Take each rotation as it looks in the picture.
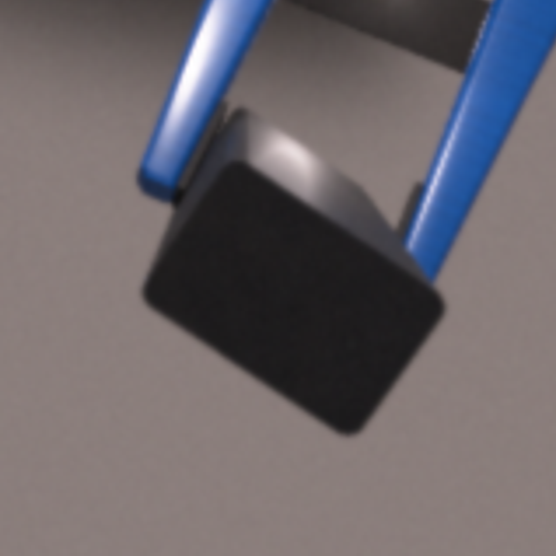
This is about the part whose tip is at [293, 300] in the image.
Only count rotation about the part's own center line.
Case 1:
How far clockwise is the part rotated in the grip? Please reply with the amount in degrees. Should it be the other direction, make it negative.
12

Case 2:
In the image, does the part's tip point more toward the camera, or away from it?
toward
